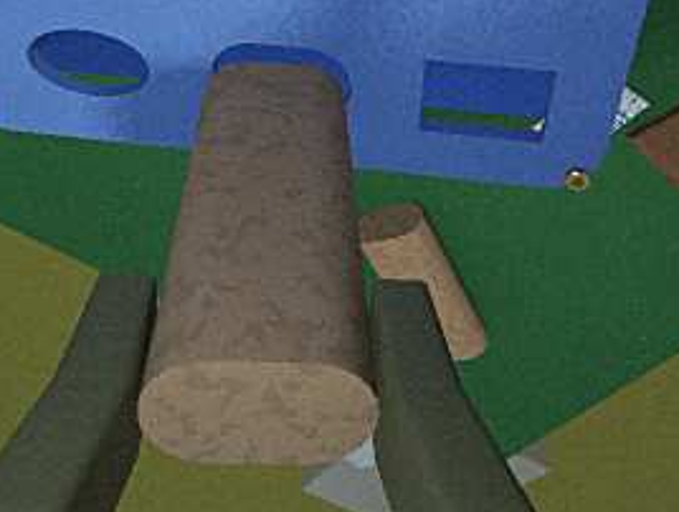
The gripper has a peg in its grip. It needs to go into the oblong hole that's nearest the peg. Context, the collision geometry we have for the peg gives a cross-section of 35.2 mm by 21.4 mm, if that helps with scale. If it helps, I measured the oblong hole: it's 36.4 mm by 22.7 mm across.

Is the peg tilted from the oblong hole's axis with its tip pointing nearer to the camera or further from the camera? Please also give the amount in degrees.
12 degrees further
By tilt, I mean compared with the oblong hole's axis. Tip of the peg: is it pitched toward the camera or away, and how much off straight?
Away, 12°
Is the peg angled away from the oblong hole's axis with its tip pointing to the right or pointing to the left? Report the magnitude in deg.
7 degrees left
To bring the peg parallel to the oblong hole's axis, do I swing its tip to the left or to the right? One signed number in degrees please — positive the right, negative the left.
+7
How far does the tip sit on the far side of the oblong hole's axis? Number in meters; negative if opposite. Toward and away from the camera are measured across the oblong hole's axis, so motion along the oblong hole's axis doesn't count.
0.000
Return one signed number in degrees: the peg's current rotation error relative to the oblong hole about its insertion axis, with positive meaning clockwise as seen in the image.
3
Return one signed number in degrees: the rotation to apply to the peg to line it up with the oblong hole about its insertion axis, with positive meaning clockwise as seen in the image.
-3
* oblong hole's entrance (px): (280, 82)
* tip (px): (274, 101)
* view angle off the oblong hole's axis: 39 degrees
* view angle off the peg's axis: 29 degrees
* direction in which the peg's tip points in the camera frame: [-0.03, -0.46, 0.89]
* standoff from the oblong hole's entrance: 0.008 m
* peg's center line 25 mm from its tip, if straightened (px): (251, 170)
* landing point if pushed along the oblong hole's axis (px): (280, 83)
